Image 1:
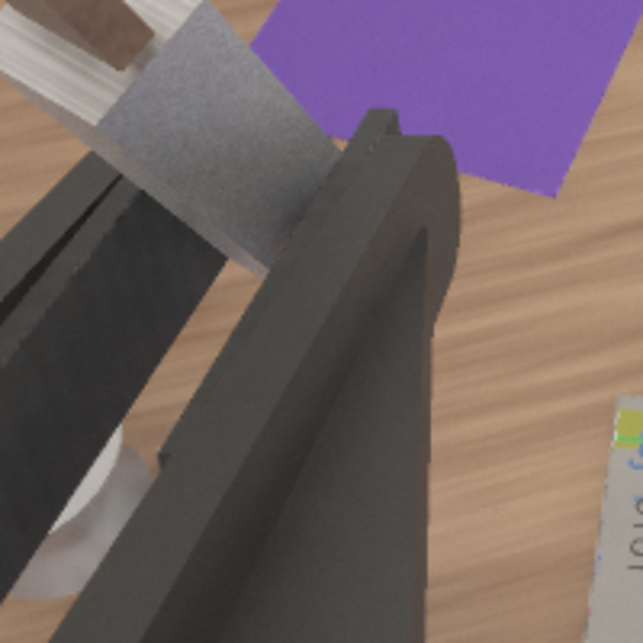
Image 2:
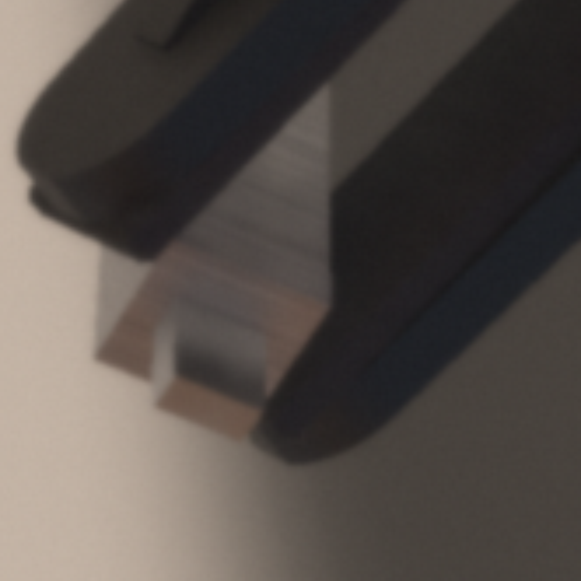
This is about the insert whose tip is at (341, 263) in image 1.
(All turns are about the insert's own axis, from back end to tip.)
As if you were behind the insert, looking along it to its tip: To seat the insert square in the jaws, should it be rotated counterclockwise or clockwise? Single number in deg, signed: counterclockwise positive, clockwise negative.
29
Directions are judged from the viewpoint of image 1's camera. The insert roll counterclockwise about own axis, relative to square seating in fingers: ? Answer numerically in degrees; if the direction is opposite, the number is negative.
-29
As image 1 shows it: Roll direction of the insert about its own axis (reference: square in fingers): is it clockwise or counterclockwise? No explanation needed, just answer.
Clockwise
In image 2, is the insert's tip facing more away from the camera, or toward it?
Toward
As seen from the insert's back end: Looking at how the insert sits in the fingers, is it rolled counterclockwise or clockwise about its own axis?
Clockwise
